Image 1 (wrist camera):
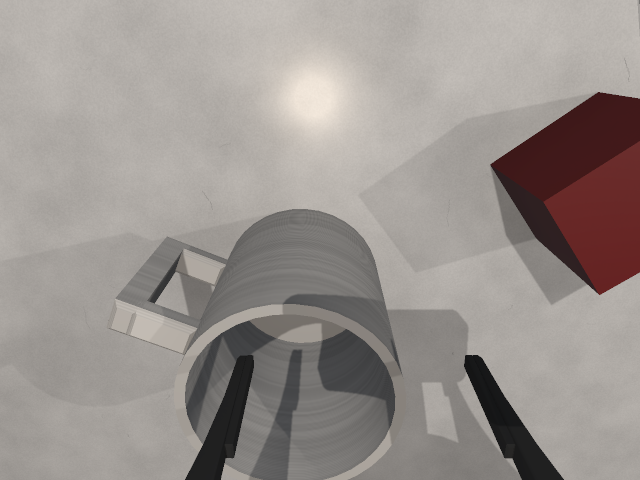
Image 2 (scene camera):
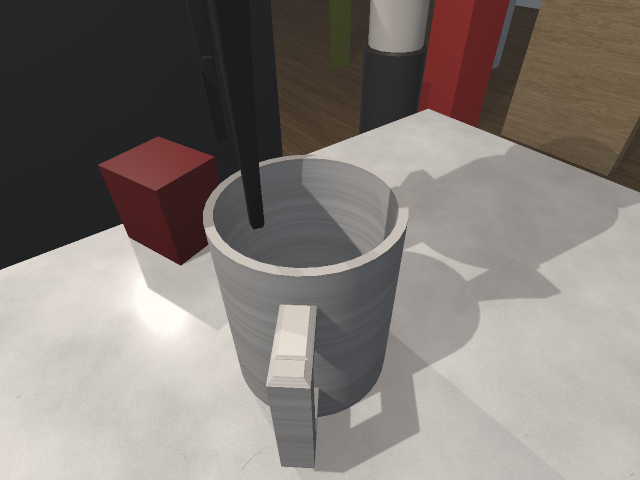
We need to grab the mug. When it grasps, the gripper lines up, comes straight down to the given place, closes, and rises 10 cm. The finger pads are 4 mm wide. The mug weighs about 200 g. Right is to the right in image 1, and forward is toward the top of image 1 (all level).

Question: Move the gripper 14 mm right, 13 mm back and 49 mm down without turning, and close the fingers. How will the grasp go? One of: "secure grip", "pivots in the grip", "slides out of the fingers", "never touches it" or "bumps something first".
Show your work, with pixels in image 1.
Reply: Open fingertips: (307, 312) and (462, 312)
Their height above the table: 45 mm
Way in: clear.
The fingers overlap it by 45 mm from their tips.
Width at the pads: 3 mm
Once gripped, the pads press on it head-on.
Weight: about 200 g
Center of mass: (284, 316), 41 mm horizontally from the middle of where it's gripped
The pads can hold that.
Answer: secure grip

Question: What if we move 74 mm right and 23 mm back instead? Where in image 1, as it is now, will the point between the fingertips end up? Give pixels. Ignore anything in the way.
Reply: (592, 423)

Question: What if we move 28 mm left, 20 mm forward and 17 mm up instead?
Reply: (250, 332)

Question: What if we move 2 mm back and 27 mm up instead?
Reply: (366, 431)

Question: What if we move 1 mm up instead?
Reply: (359, 361)
